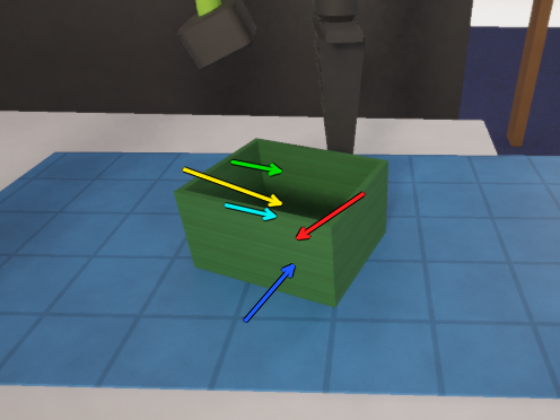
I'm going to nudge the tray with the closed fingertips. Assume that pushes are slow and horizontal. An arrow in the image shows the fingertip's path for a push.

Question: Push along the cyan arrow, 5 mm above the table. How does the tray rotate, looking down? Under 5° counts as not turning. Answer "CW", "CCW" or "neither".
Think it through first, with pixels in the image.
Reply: The push goes from [226, 205] to [274, 216].
In the image, it goes mostly right.
The center of mass is at [292, 221]. Projected to the push's height, it's at [294, 242].
The push's line passes above the center of mass.
Pushing right, above the center of mass, turns it clockwise.
Answer: CW
